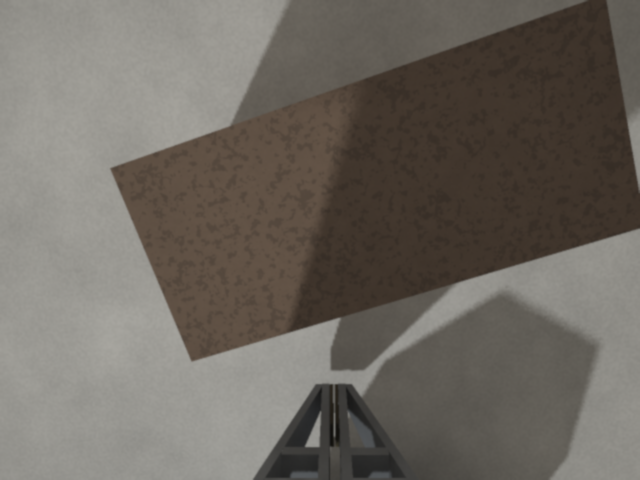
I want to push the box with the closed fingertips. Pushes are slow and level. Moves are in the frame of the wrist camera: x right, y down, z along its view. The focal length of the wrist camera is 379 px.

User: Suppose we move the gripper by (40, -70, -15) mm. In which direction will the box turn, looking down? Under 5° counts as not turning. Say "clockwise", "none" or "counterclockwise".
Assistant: counterclockwise

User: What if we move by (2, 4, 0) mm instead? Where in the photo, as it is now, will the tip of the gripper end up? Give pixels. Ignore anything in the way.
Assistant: (343, 411)

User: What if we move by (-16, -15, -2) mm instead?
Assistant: (266, 333)
